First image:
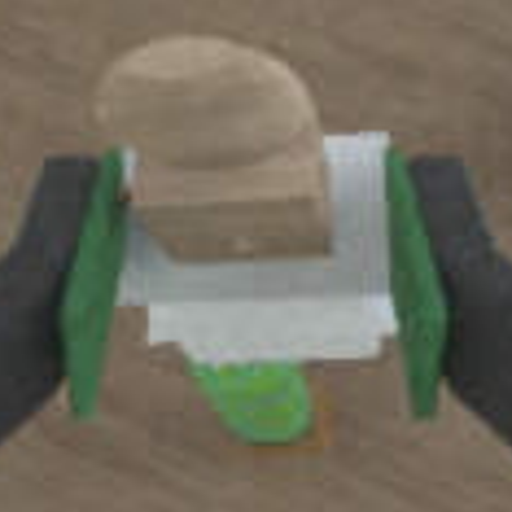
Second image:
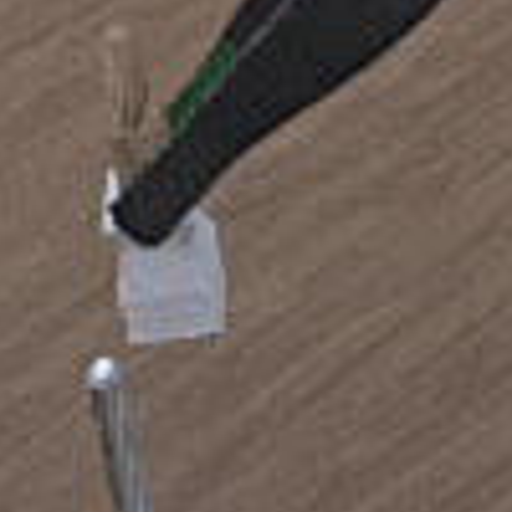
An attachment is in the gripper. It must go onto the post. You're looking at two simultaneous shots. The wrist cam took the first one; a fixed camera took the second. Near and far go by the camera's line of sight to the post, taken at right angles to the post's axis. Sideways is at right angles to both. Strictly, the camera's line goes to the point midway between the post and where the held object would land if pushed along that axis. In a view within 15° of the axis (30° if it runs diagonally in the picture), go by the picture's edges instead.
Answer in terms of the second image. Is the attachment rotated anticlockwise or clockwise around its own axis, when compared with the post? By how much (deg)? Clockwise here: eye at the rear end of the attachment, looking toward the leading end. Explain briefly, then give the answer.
Across its leading end, its midline runs from (131, 317) to (224, 306)
Matched to the post, that would run from (131, 318) to (224, 306)
So it's rolled about 1° clockwise
Answer: Clockwise, 1°
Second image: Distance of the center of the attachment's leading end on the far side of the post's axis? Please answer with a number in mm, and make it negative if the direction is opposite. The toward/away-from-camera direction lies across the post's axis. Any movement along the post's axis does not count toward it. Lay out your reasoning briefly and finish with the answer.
The second image: leading end at (178, 312), post at (102, 368)
The first image: leading end at (284, 292), post at (161, 201)
Let g be the gap along the axis, d the offset away from the second image's camera, and s the offset to the right in the second image
s ≈ 13.2 mm
In the second image it looks 6.5 mm out along the axis: 0.92 g + 0.4 d = 6.5
In the first image it looks 7.0 mm across the axis (right is positive): 0.94 d - 0.33 s = 7.0
Solving: g = 1.8 mm, d = 12.1 mm
Answer: +12.1
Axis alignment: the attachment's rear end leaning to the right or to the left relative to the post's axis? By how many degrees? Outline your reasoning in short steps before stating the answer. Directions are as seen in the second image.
Leading end at (178, 312)
30 mm back along its center line: (139, 138)
If it were straight, that would be at (141, 134)
The difference has a component of 2.8 px to the left
At about 6.5 px/mm, that's 2.8 / 6.5 = 0.4 mm
Its rear end leans asin(0.4 / 30) = 1° that way, so its leading end points to the right
Answer: Left, 1°
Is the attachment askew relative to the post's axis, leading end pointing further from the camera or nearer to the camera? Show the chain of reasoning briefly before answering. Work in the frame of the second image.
If it were straight, the attachment would be seen about 67° from end-on
It's seen about 65° from end-on
Its rear end leans 67 - 65 = 2° nearer to the camera, so its leading end points further from the camera
Answer: Further
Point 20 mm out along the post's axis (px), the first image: (120, 119)
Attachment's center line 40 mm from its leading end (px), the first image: (205, 114)
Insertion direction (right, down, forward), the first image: [0.12, 0.35, 0.93]
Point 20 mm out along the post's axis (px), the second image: (77, 249)
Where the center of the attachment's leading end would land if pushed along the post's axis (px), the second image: (180, 323)
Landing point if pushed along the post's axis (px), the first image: (286, 298)
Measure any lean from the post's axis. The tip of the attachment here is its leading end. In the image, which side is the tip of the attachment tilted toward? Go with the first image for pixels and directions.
Right
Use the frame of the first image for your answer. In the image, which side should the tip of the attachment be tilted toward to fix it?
Left
